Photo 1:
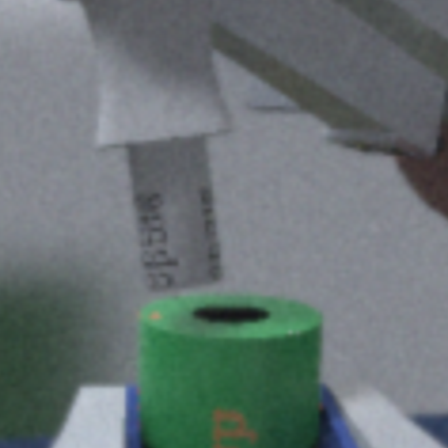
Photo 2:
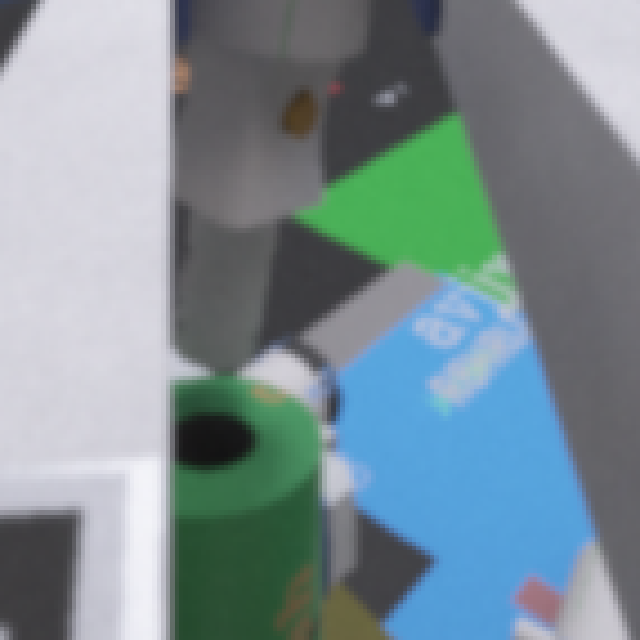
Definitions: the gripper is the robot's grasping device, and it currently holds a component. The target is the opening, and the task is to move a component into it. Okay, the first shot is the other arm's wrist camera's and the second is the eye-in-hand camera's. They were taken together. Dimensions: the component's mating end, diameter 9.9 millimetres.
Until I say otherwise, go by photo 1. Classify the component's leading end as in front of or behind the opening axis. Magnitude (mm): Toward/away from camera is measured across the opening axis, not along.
6.2 mm in front

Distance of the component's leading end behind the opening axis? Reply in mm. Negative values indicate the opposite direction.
-6.2

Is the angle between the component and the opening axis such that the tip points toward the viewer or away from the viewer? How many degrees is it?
6° toward

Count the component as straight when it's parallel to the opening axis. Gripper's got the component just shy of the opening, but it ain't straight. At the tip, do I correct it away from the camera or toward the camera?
Away

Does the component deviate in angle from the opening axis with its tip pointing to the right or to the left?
Right
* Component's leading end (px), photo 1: (184, 284)
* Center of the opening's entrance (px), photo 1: (230, 313)
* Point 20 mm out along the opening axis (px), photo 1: (233, 162)
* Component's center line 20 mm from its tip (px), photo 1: (163, 124)
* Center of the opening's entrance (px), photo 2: (209, 439)
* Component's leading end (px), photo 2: (212, 347)
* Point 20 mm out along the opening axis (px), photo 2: (209, 254)
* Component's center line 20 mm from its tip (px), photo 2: (243, 173)
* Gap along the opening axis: 5.2 mm
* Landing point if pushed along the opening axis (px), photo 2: (212, 393)
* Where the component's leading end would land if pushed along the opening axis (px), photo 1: (184, 325)
